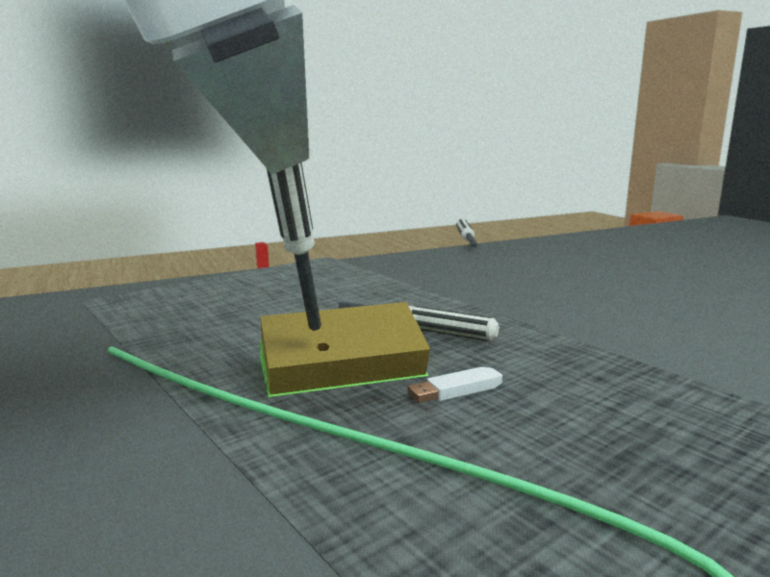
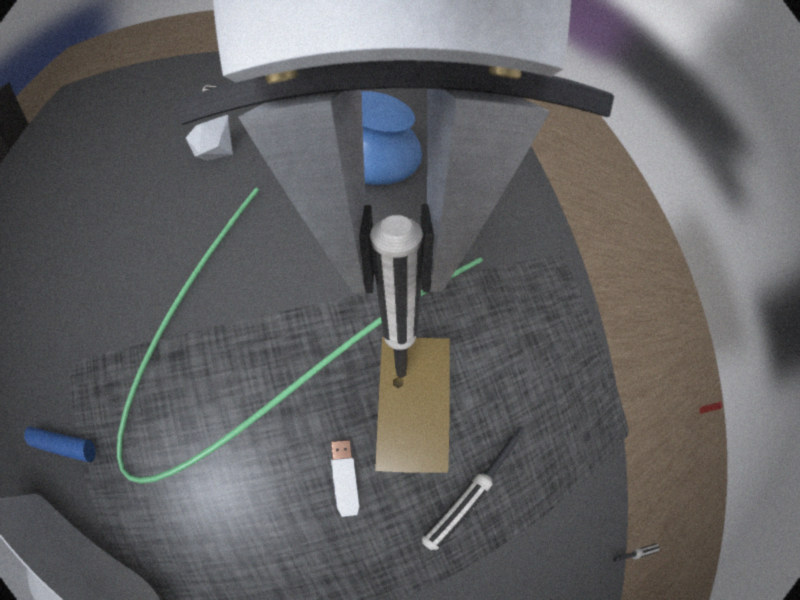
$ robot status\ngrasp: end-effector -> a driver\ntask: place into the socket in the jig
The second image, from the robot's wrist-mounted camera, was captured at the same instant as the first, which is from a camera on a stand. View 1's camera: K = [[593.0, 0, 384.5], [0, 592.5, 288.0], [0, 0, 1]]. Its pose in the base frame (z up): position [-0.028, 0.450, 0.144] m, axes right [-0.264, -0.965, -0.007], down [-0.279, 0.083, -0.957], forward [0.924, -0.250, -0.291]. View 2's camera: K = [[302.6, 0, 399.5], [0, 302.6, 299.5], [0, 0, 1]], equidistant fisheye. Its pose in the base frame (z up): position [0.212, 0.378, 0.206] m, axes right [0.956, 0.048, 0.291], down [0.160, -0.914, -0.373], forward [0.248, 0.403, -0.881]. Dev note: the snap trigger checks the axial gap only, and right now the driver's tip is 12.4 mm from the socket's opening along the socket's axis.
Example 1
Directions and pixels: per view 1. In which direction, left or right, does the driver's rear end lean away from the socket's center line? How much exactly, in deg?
9.1° left
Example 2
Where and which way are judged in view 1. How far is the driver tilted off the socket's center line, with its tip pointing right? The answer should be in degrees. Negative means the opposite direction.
9.1
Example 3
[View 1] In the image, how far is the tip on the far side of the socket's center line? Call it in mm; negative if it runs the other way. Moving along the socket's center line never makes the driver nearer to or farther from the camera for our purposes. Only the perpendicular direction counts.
1.2
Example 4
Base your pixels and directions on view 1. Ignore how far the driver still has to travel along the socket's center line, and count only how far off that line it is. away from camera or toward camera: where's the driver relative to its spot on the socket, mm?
away from camera, 1.2 mm
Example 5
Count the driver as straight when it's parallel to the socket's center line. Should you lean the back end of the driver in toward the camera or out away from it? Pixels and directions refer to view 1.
away
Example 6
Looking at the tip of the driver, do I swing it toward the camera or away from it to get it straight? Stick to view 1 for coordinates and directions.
Toward
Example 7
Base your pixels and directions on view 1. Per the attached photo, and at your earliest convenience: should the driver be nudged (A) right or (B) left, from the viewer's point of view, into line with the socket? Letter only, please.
A
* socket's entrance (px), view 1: [322, 346]
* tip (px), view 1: [315, 327]
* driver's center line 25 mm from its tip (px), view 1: [308, 289]
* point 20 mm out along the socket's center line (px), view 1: [323, 317]
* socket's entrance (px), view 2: [398, 382]
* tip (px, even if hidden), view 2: [401, 373]
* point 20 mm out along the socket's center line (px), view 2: [397, 377]
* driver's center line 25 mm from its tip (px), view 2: [400, 357]
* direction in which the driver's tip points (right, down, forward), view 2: [0.02, 0.54, 0.84]
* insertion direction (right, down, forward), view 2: [0.02, 0.40, 0.92]
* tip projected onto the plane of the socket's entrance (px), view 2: [401, 376]
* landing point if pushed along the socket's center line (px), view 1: [315, 345]
